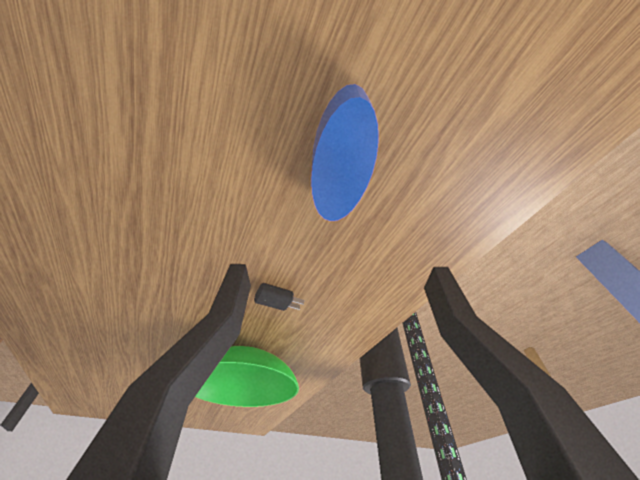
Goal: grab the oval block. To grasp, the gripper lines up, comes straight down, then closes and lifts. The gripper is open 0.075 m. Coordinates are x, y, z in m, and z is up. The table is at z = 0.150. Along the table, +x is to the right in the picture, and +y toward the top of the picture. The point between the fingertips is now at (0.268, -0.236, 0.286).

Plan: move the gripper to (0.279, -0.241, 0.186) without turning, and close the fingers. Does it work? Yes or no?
No
